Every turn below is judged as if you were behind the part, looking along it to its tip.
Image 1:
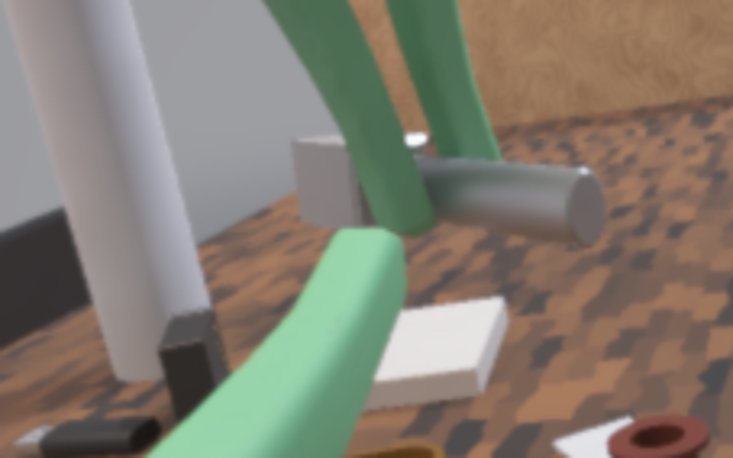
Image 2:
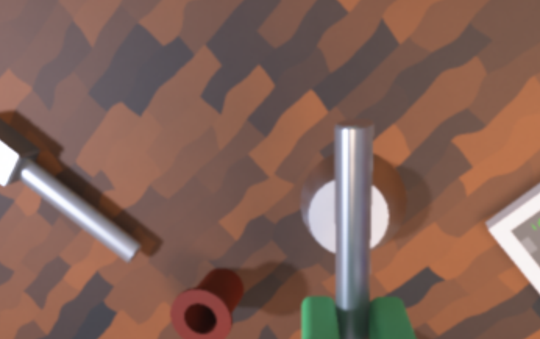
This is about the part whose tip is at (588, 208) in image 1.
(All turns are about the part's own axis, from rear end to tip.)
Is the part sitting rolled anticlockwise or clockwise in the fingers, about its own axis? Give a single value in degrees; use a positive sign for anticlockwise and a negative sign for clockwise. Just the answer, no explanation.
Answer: 17
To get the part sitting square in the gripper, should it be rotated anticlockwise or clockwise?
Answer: clockwise
